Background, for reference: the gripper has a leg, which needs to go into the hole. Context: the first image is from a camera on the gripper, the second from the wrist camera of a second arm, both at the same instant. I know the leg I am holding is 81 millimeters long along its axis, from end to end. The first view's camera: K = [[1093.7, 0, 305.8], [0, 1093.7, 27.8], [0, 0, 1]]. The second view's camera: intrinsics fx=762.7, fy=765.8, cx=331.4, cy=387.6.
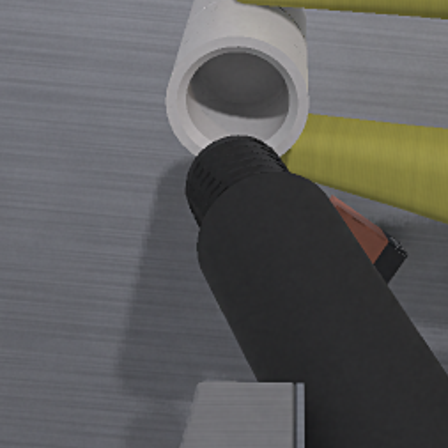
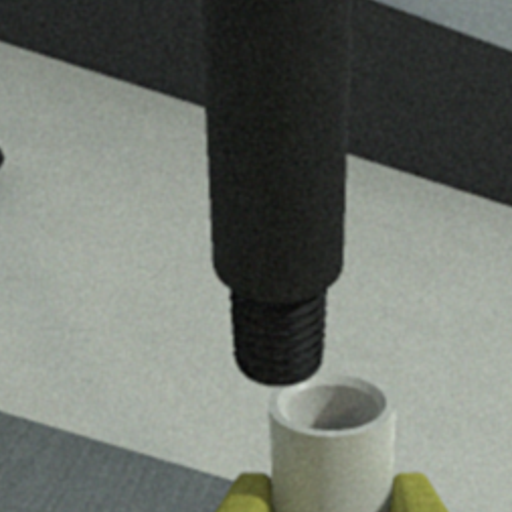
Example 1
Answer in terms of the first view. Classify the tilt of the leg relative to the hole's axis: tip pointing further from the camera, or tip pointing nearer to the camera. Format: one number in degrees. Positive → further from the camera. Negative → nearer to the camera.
4
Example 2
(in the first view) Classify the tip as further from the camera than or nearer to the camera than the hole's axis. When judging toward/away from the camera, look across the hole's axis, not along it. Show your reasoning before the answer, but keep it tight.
The first view: tip at (233, 180), hole at (237, 103)
The second view: tip at (279, 357), hole at (331, 401)
Let g be the gap along the axis, d the offset away from the first view's camera, and s the offset to the right in the first view
s ≈ 0.9 mm
In the first view it looks 11.8 mm out along the axis: 0.38 g + 0.92 d - 0.01 s = 11.8
In the second view it looks 7.6 mm out along the axis: 0.86 g + 0.04 d - 0.51 s = 7.6
Solving: g = 8.9 mm, d = 9.1 mm
=> Further
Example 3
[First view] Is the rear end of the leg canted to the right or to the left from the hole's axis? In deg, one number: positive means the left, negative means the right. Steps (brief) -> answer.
Tip at (233, 180)
50 mm back along its center line: (336, 354)
If it were straight, that would be at (210, 377)
The difference has a component of 122.5 px to the right
At about 8.81 px/mm, that's 122.5 / 8.81 = 13.9 mm
Its rear end leans asin(13.9 / 50) = 16° that way, so its tip points to the left
=> -16
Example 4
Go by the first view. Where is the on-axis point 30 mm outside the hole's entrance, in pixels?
(226, 187)
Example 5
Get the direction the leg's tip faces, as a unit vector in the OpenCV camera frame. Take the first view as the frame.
[-0.29, -0.27, 0.92]
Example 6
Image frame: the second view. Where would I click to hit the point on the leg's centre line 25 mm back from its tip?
(278, 237)
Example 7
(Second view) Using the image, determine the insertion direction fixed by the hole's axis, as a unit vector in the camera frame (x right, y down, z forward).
[0.00, 0.87, 0.50]
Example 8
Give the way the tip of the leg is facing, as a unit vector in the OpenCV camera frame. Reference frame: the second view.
[-0.04, 0.69, 0.72]
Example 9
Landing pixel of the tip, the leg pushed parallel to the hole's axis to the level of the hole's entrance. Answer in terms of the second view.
(280, 401)
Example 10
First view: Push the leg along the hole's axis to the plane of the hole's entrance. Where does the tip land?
(236, 155)
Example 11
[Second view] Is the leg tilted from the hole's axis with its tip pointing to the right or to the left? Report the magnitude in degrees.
2° left
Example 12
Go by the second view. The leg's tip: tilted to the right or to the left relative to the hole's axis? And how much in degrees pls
2° left
